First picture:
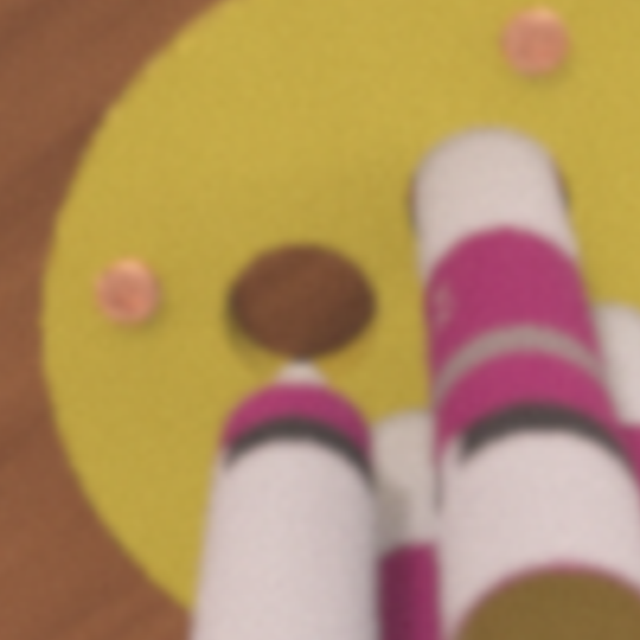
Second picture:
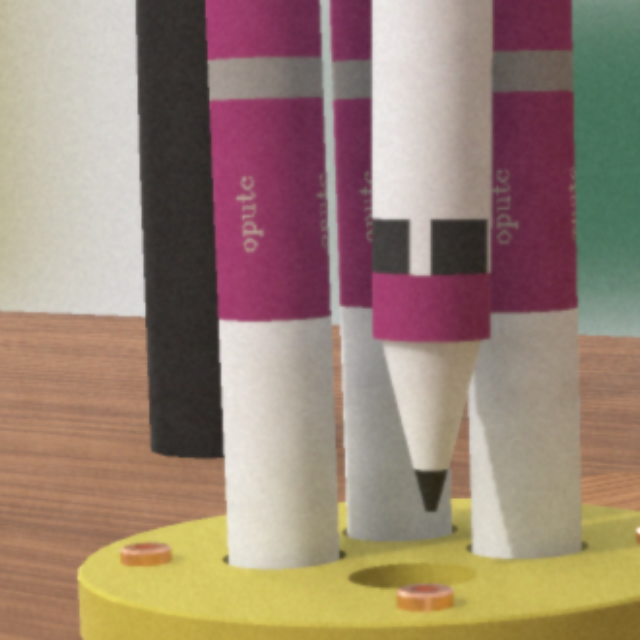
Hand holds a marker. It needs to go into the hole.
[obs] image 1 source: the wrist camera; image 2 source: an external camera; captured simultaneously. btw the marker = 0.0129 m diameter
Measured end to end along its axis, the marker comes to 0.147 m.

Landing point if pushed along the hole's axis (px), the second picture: [432, 573]
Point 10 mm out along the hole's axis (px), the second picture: [410, 486]
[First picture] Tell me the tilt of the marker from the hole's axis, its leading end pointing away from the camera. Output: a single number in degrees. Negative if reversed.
-1.8
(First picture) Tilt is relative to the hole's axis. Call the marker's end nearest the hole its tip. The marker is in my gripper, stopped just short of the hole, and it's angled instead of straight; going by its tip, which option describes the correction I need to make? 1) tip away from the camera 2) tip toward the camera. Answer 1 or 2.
1
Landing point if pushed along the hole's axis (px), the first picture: [303, 338]
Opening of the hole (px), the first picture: [301, 315]
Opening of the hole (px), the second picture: [413, 575]
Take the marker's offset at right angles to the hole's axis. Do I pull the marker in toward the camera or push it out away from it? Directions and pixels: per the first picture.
Pull it in toward the camera, 2 mm.
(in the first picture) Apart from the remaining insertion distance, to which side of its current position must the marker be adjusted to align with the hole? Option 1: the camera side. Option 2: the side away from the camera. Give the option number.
1
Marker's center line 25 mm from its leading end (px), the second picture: [431, 285]
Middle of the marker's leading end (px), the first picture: [301, 364]
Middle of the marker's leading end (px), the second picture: [431, 511]
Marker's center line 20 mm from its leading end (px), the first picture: [295, 454]
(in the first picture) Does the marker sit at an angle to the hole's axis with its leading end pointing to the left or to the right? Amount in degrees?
0.2 deg left
